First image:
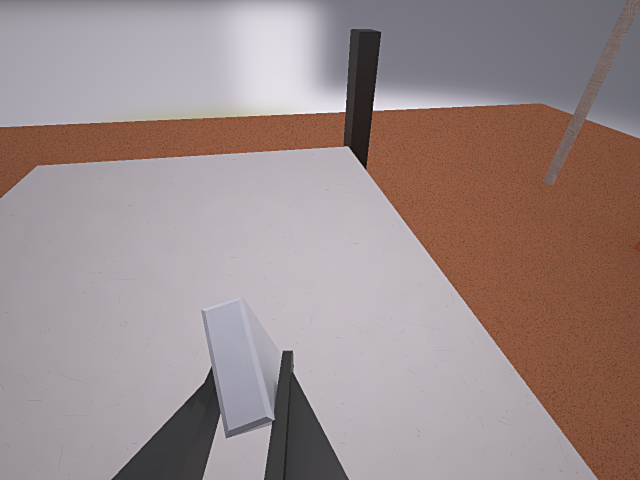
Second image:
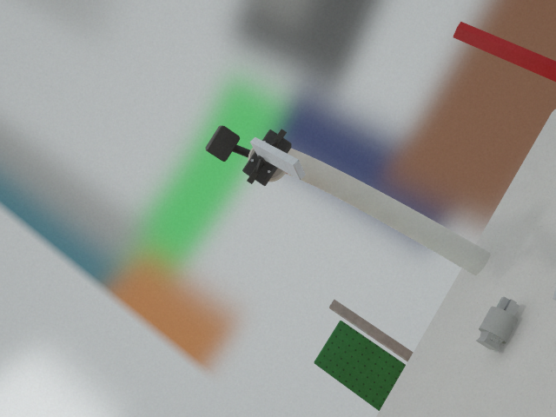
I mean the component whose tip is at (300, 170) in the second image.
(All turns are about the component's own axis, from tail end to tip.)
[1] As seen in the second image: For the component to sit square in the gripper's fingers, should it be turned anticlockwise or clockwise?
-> anticlockwise
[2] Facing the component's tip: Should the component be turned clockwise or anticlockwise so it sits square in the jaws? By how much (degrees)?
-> anticlockwise, 18°
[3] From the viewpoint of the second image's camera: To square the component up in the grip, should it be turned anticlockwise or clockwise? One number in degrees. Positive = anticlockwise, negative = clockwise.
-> +18
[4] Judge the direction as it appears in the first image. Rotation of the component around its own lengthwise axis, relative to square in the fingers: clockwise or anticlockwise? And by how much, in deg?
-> anticlockwise, 18°
